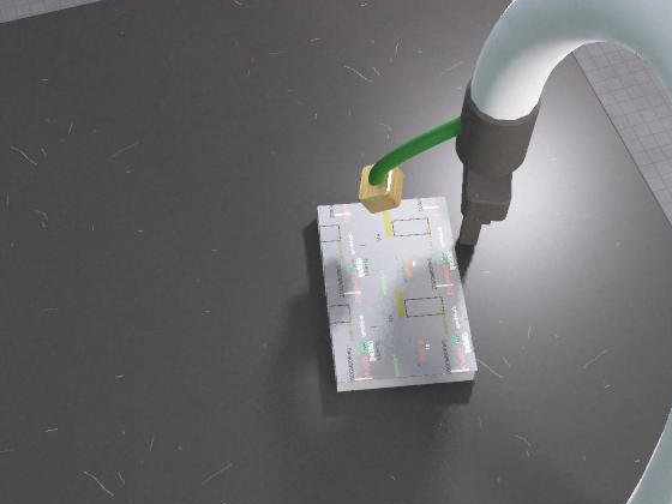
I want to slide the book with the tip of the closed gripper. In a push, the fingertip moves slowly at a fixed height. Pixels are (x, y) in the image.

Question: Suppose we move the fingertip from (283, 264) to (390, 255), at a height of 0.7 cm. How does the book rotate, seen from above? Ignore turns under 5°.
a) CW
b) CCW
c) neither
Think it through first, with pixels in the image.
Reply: In the image, it goes mostly right.
The center of mass is at (393, 290).
The push's line passes above the center of mass.
Pushing right, above the center of mass, turns it clockwise.
Answer: a
